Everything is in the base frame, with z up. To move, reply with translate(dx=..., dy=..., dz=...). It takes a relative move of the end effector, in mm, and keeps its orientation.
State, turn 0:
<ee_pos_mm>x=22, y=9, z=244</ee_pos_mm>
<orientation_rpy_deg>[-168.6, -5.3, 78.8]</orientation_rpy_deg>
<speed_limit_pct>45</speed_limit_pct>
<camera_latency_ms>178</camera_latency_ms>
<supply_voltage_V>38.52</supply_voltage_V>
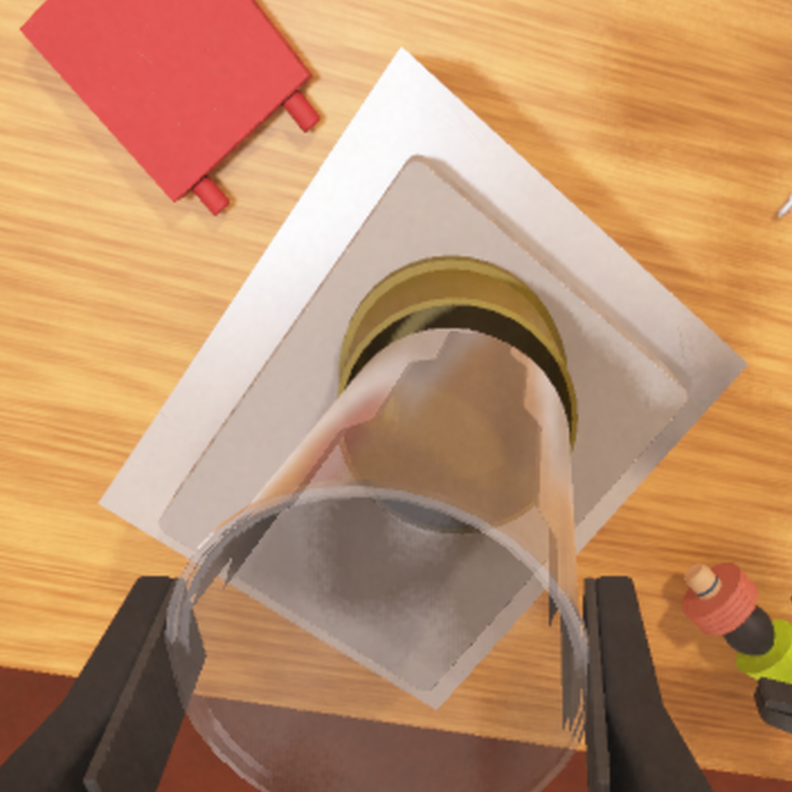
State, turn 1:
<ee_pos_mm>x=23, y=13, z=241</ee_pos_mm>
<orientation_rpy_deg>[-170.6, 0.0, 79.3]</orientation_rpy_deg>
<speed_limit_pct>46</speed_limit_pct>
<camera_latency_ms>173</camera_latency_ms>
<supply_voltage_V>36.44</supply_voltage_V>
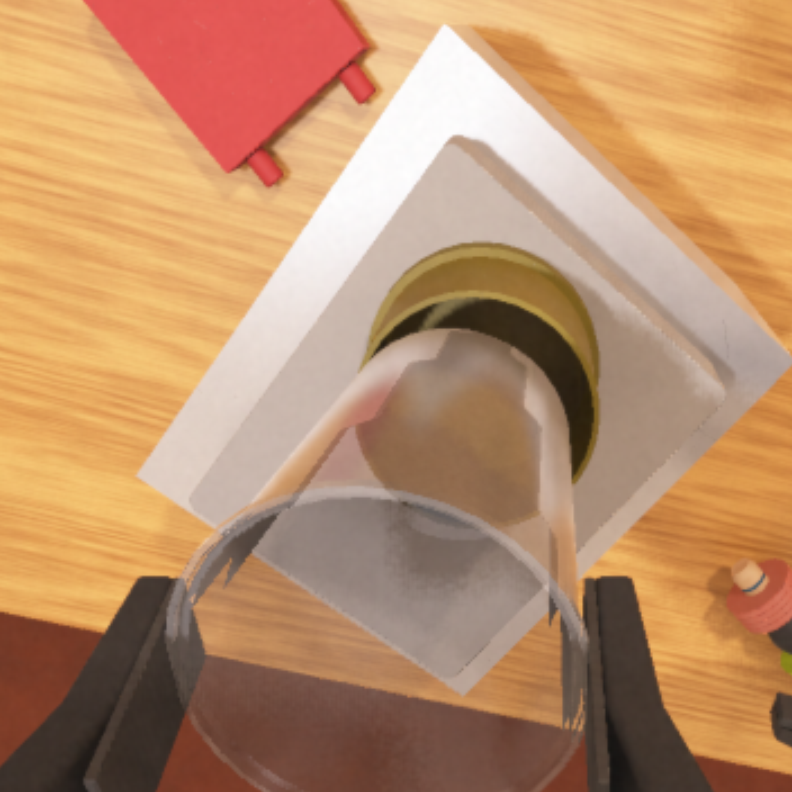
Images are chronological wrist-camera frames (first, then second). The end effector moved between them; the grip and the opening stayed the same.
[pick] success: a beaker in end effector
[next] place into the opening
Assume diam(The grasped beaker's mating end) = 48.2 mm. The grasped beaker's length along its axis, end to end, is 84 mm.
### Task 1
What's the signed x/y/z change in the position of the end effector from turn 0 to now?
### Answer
x=1, y=4, z=-3
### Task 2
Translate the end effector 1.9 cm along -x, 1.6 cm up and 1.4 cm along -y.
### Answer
translate(dx=-19, dy=-14, dz=16)
